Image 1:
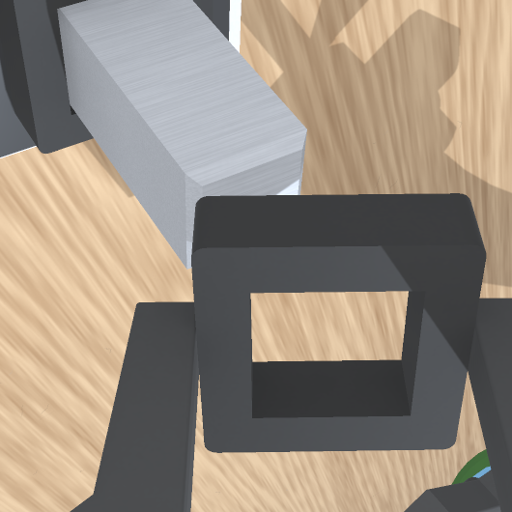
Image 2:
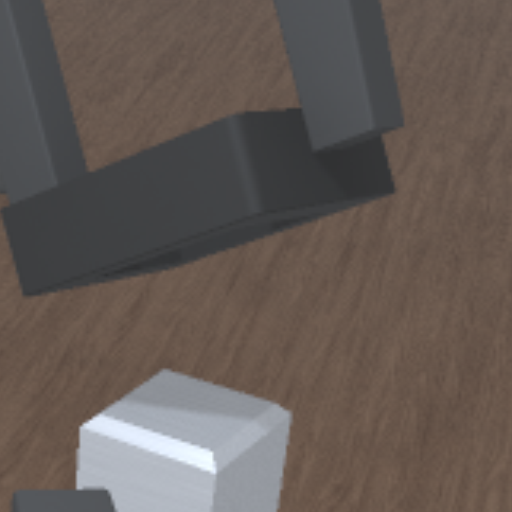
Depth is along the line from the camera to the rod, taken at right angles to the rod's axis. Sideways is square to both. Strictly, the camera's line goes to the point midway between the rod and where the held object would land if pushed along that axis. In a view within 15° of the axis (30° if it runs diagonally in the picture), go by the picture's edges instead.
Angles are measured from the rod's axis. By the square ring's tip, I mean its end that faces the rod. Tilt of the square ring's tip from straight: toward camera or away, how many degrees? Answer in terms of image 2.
Toward, 26°

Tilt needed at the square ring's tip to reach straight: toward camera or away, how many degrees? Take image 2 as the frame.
Away, 26°

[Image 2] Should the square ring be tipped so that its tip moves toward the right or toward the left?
Its tip should move toward the left.

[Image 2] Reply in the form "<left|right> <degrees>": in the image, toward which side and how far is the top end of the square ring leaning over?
left 21

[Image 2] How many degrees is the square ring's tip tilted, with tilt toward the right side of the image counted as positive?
21°

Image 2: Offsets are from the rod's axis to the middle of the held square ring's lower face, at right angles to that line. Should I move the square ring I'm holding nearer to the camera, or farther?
I should move it nearer.

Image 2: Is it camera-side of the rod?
No.
